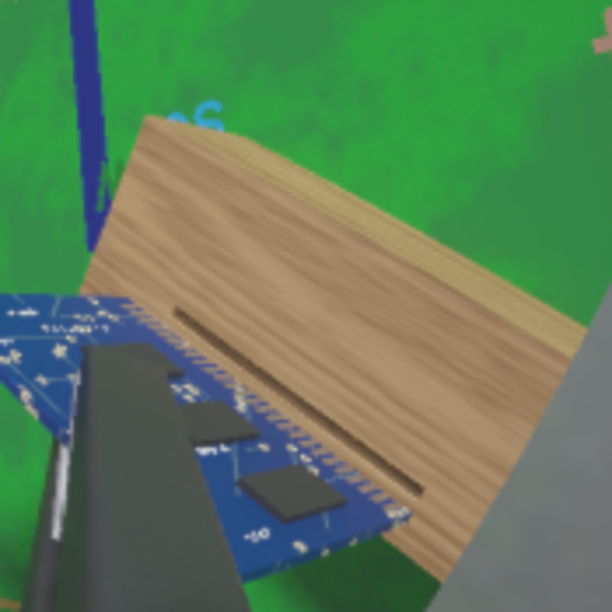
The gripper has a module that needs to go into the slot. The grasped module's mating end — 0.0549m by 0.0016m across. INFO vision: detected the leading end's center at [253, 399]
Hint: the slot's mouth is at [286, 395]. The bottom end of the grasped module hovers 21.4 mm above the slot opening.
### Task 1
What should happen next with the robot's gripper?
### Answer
Shift the module 9.6 mm further from the camera. Then guide it straight in.
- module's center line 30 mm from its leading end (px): [89, 415]
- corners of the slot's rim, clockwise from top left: [175, 306], [421, 487], [415, 498], [171, 317]
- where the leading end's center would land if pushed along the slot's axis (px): [337, 389]
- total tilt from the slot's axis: 0.3°
